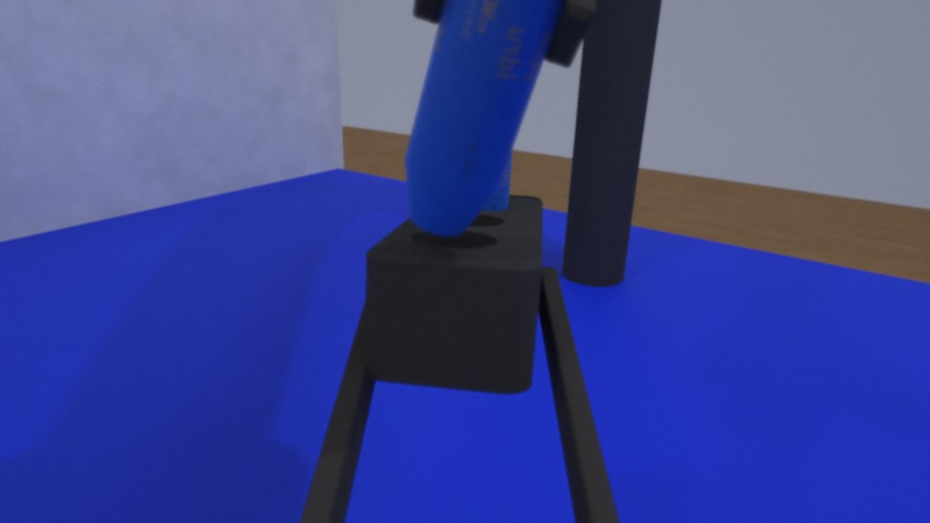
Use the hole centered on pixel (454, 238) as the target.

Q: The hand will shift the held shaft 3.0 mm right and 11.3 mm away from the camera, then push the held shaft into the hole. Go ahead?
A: No. Swing the held shaft's rear end 13° left and 18° away from the camera, pivoting on its tip. Then make that move, and push it straight in.

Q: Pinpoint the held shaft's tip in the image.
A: (437, 219)

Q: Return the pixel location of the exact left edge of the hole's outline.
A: (411, 236)

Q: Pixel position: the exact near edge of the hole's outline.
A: (454, 248)

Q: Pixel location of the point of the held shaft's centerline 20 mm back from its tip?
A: (473, 103)

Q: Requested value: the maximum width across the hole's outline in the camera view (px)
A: 86 px

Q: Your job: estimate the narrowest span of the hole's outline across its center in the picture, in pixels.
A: 18 px

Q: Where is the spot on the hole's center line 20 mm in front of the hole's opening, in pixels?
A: (459, 126)

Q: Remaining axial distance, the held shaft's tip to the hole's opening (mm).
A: 5.4 mm

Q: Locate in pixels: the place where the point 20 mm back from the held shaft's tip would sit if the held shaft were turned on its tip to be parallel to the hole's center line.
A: (443, 91)

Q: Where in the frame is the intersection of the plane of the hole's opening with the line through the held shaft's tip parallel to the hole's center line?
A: (436, 252)
